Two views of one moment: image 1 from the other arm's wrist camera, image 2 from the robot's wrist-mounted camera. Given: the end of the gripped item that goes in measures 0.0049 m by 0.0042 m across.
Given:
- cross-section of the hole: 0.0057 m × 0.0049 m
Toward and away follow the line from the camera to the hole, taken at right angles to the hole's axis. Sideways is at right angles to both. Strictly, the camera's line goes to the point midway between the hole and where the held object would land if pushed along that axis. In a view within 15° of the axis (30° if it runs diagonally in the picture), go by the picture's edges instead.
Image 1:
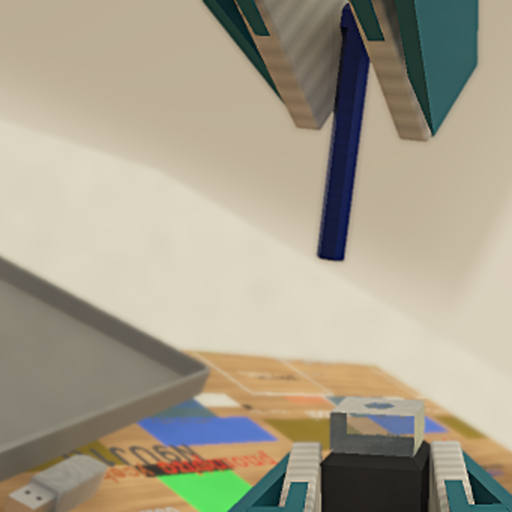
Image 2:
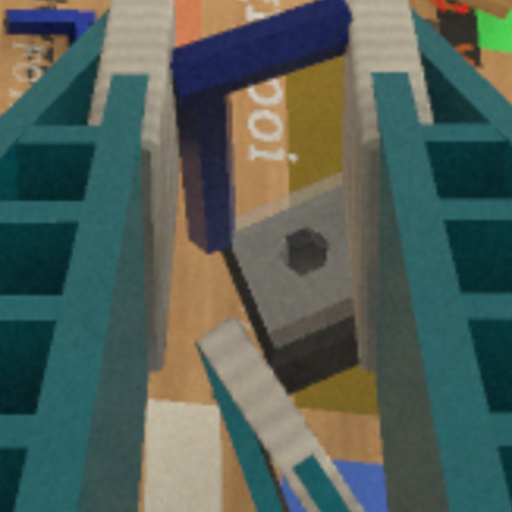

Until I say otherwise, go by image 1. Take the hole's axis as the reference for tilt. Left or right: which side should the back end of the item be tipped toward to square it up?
Left
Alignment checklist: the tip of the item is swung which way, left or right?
left
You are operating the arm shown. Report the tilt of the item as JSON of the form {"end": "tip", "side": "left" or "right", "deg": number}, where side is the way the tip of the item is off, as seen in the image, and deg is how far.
{"end": "tip", "side": "left", "deg": 7}
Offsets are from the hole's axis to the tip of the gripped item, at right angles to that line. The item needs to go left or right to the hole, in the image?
Right
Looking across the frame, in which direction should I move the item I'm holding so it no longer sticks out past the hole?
To the right.
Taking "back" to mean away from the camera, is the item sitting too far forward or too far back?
too far forward
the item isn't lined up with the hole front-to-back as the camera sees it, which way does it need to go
back, away from the camera
